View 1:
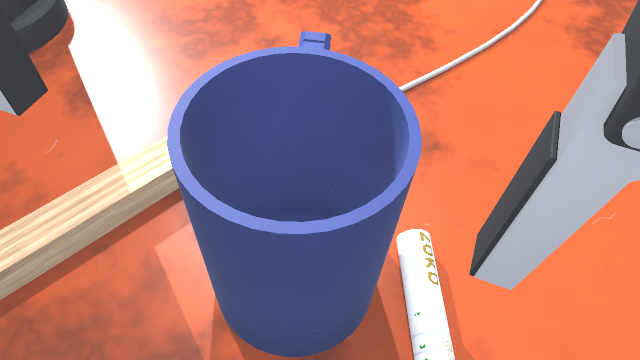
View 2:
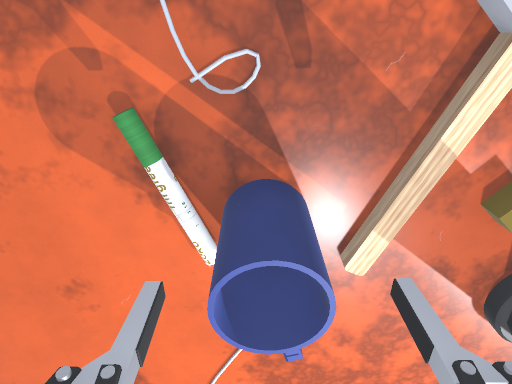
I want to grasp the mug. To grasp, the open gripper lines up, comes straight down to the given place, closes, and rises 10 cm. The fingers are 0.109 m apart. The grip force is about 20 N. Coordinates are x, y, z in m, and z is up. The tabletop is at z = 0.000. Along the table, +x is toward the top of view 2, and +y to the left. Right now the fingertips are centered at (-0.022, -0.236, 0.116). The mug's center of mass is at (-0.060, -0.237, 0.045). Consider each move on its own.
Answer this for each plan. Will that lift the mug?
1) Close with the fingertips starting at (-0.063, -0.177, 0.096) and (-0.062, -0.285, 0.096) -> Yes.
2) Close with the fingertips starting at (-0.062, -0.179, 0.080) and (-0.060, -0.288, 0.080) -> Yes.
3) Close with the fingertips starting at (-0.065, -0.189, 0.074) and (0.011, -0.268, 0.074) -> No.
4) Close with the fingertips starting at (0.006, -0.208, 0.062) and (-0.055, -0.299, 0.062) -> No.
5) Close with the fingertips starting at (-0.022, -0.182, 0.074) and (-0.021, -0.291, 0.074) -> No.
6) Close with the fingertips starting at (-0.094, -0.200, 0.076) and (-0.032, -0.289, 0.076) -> Yes.
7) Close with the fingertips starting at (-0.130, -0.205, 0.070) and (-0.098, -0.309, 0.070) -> Yes.
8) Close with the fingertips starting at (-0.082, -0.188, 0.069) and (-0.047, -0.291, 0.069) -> Yes.
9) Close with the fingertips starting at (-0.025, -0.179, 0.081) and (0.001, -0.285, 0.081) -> No.
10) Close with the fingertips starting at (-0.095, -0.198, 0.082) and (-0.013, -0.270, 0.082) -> Yes.
